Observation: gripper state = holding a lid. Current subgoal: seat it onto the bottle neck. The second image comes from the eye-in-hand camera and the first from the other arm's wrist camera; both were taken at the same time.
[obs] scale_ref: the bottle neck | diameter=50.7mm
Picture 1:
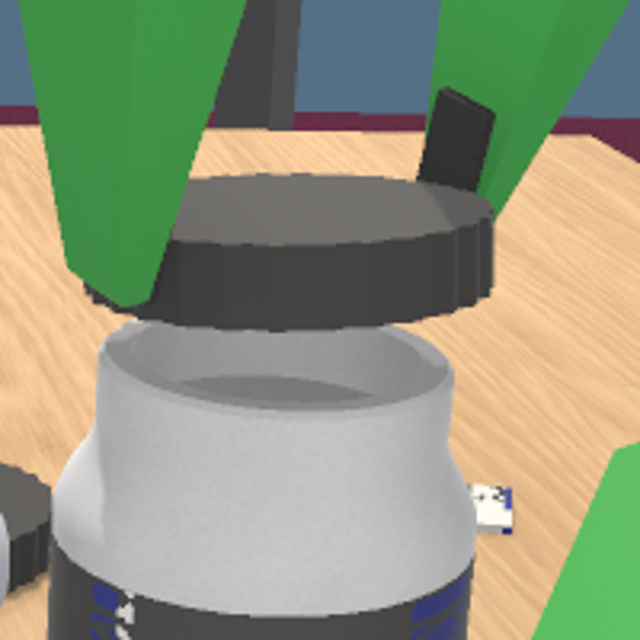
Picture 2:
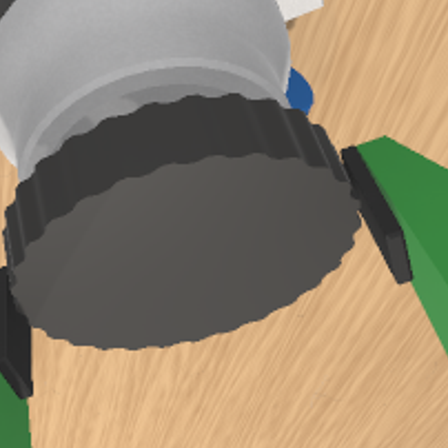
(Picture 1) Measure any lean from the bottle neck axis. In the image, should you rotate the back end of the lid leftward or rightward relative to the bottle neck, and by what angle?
Rightward, 4.7°

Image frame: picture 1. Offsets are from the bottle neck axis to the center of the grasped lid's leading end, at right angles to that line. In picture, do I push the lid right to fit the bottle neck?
No

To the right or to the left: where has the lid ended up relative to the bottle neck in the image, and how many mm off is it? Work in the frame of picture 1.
To the right, 1.1 mm

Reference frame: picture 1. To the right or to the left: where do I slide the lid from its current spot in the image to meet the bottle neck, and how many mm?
To the left, 1.1 mm

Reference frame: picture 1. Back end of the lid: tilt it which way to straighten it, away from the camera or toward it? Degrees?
Toward the camera, 4.1°

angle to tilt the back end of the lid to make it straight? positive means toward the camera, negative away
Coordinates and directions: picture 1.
+4.1°

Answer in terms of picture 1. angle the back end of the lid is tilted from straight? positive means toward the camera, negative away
-4.1°

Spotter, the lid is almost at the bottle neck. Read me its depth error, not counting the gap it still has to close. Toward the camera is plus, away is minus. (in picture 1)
+1.3 mm

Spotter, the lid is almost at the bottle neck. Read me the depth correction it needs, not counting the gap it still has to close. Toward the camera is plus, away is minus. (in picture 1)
-1.3 mm

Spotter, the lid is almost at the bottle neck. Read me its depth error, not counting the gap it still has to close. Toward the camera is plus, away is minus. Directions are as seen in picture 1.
+1.3 mm
